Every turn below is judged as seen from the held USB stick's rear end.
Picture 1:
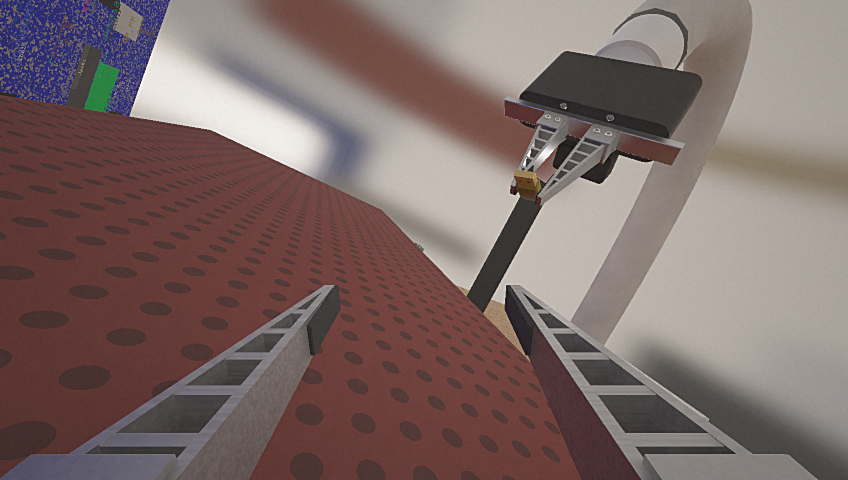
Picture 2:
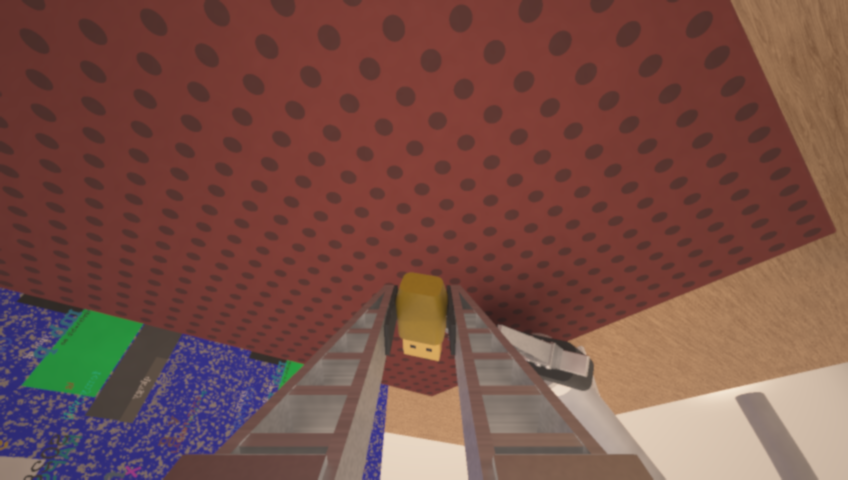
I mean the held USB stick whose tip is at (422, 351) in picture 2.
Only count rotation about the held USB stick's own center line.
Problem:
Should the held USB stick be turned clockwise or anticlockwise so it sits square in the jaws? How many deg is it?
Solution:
Anticlockwise, 13 deg

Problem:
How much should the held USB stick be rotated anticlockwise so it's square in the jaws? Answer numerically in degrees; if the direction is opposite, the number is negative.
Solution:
13
